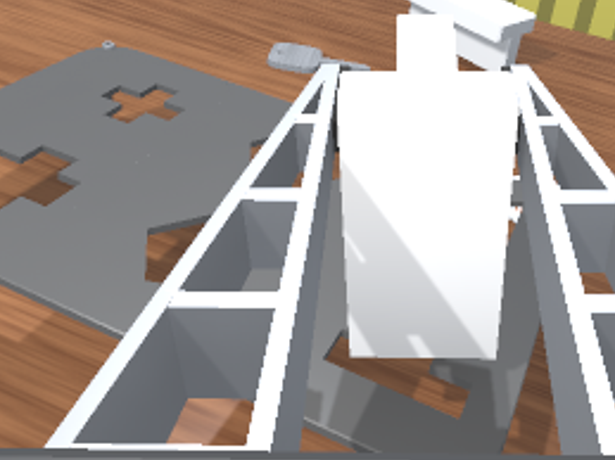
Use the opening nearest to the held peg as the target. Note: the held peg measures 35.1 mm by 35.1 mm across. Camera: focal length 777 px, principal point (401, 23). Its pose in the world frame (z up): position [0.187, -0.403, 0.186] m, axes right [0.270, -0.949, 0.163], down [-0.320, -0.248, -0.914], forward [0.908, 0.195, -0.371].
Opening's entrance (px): (414, 339)
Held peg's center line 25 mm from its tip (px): (423, 232)
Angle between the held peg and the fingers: 90°
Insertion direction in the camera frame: [-0.16, 0.91, 0.37]
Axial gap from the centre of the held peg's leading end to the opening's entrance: 7.7 mm
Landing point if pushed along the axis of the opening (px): (417, 324)
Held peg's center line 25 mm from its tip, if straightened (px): (439, 224)
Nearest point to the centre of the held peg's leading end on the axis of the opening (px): (419, 316)
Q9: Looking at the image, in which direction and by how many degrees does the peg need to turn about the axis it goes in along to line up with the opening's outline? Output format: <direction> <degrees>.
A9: clockwise 21
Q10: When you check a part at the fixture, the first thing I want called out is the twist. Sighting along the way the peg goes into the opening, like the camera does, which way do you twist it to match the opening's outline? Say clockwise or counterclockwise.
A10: clockwise
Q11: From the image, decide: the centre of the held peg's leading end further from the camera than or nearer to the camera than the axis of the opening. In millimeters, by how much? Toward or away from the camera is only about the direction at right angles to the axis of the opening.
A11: Further, 5.3 mm
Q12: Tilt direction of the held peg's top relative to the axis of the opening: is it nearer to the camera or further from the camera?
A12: Nearer
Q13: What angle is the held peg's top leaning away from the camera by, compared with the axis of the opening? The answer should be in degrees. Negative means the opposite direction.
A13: -10
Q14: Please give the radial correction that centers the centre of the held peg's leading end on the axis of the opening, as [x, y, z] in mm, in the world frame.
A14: [-5.3, -0.5, 0.0]
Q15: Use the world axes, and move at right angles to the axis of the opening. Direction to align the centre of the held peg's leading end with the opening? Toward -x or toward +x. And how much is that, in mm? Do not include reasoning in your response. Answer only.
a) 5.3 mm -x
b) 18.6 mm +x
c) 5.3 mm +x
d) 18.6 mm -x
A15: a
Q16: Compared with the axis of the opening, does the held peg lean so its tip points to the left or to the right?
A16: Right
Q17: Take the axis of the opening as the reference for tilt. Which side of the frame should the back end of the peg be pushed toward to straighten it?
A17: Right
